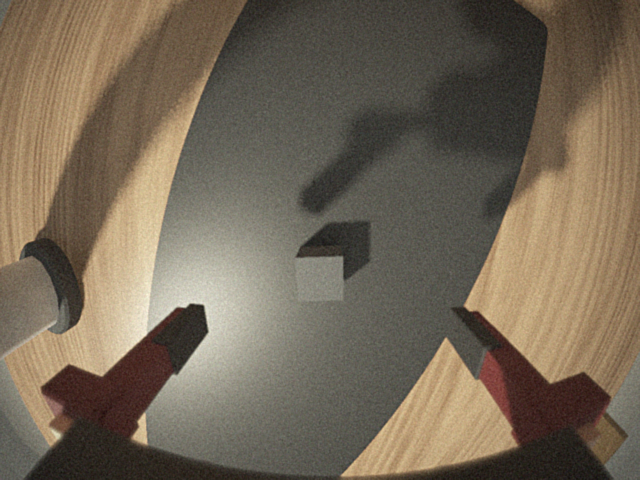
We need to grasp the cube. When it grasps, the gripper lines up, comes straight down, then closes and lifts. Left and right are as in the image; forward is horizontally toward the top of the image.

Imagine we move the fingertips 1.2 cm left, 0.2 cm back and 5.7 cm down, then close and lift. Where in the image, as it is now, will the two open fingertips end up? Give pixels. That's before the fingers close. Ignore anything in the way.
[226, 275] and [390, 278]

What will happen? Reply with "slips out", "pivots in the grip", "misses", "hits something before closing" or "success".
success

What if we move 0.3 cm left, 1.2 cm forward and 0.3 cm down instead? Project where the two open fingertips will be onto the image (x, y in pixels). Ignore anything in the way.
[198, 289] and [441, 293]

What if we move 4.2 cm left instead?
[129, 308] and [343, 326]

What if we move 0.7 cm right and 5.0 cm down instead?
[254, 278] and [425, 279]

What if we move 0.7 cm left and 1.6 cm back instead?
[198, 350] and [423, 357]
